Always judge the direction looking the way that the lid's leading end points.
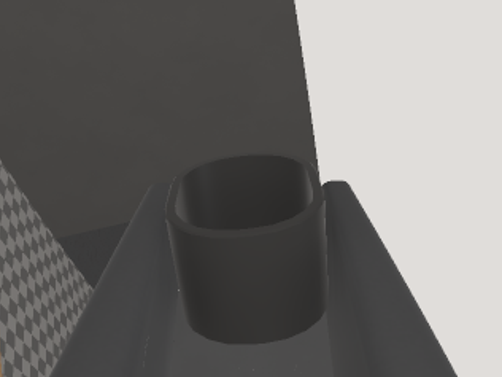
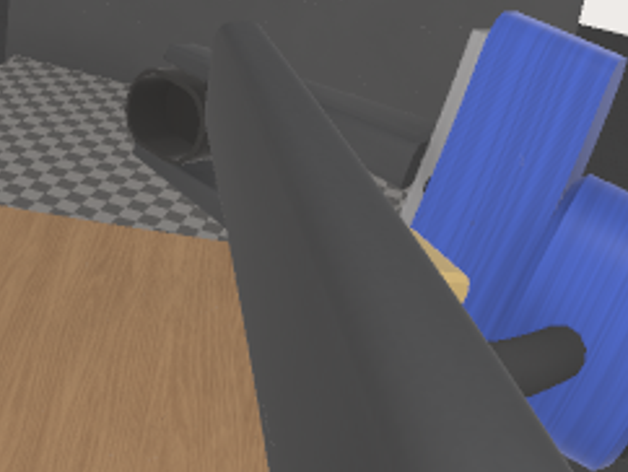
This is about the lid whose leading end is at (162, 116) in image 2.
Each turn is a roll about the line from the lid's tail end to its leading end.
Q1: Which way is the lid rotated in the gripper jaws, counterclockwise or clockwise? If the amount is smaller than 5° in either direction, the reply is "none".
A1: none

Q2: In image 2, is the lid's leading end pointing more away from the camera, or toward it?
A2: toward
